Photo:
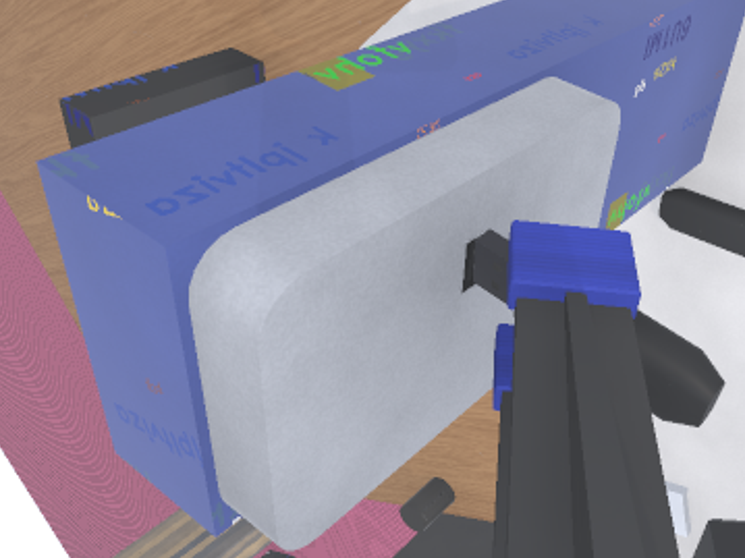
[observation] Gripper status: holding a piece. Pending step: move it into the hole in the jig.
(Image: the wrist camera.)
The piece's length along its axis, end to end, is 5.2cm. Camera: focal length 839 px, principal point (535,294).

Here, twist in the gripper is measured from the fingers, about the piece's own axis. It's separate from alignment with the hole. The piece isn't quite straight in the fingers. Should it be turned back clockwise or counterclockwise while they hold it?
It should be turned back clockwise, 10 degrees.
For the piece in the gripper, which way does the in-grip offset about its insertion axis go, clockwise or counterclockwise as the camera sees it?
counterclockwise
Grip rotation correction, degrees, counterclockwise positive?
-10°
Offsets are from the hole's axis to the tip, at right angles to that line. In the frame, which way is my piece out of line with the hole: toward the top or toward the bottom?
top
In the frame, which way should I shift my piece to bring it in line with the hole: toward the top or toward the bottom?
bottom
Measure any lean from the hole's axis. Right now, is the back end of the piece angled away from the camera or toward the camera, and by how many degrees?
Away from the camera, 4 degrees
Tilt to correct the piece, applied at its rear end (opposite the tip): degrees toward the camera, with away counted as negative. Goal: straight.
4°
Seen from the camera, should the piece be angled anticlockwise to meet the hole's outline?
No
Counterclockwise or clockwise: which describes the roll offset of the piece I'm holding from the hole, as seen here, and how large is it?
Counterclockwise, 10°.
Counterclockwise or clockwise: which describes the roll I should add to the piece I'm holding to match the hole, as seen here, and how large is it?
Clockwise, 10°.
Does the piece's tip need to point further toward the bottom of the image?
Yes
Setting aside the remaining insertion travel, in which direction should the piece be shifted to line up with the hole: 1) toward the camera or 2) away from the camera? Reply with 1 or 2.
2
